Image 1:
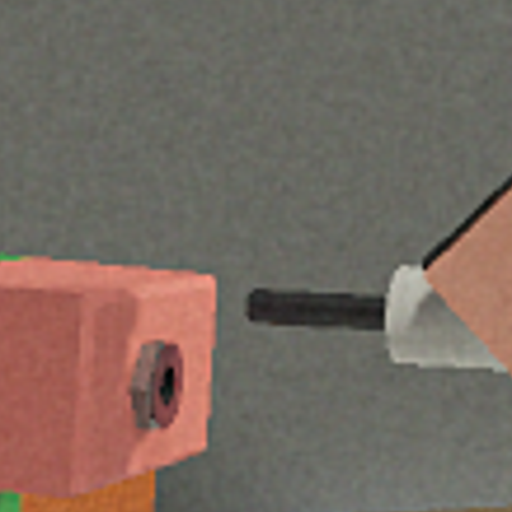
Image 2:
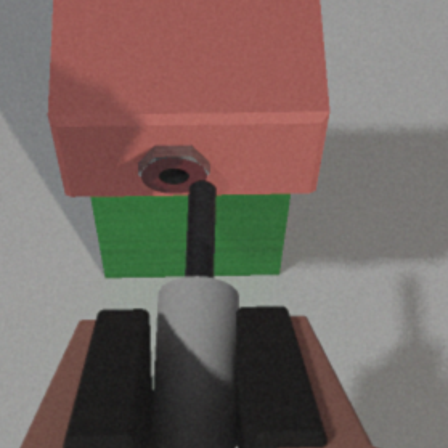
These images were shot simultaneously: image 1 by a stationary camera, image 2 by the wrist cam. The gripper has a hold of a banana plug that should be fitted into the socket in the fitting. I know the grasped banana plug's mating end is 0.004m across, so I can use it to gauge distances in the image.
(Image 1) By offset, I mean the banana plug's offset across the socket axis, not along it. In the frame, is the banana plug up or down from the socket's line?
It's up from the line in the frame.
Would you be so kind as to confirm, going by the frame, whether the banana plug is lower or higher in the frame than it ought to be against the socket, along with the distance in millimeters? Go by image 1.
Higher, 10 mm
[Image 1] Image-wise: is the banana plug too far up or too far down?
Too far up
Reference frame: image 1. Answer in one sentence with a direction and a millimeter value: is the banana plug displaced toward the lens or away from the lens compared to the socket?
It is displaced 3 mm away from the lens.
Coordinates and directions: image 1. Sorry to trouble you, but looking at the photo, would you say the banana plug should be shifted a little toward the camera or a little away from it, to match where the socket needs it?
toward
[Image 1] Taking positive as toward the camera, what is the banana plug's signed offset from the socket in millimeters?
-3 mm
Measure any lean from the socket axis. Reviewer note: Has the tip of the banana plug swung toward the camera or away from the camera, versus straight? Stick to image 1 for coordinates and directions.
The tip has swung 3° away from the camera.
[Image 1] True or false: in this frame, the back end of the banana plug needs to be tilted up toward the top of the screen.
False
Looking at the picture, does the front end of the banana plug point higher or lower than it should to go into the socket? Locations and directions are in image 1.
lower
